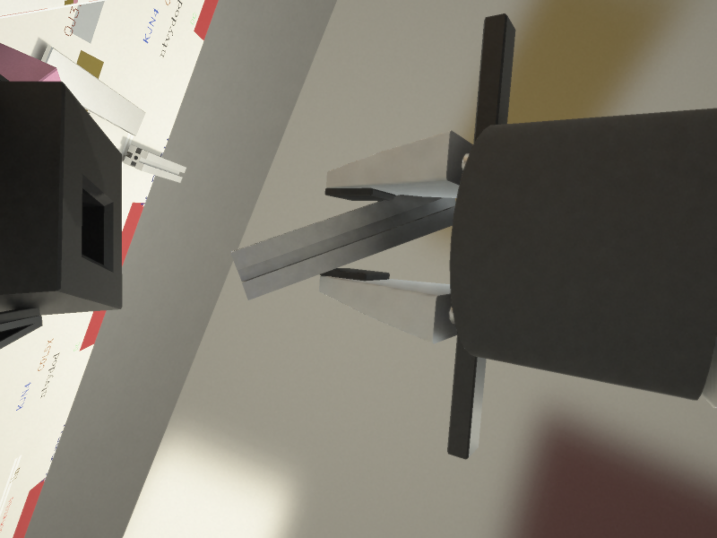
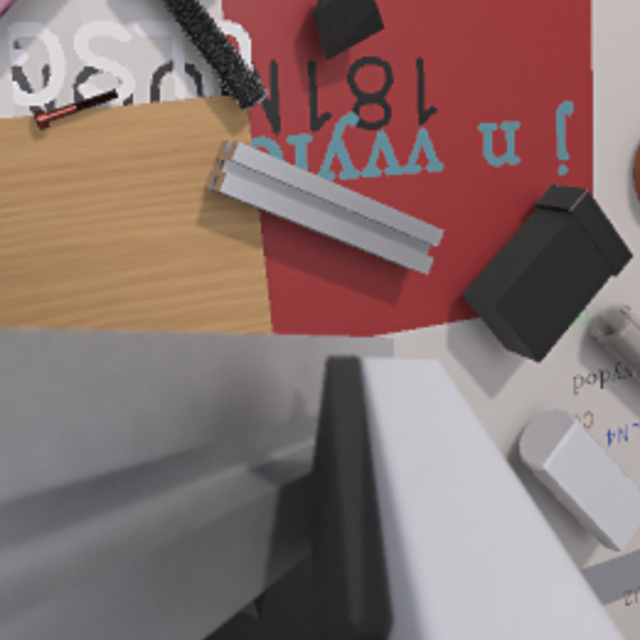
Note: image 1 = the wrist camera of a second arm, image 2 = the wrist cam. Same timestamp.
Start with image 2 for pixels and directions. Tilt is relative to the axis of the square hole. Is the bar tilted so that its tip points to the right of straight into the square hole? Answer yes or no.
yes
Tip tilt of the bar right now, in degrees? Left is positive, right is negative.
-16°
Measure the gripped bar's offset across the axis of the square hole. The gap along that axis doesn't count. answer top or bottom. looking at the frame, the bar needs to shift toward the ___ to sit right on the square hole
bottom
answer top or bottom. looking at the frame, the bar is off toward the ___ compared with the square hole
top
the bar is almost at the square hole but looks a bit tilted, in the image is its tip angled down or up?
its tip is angled down.
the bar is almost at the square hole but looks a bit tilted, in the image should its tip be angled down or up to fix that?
its tip should be angled up.
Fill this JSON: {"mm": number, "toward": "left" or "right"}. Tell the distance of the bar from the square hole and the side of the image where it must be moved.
{"mm": 16.6, "toward": "left"}
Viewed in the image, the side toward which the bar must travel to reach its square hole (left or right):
Left
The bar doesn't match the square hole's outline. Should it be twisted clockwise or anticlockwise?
clockwise
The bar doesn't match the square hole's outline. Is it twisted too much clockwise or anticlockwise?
anticlockwise
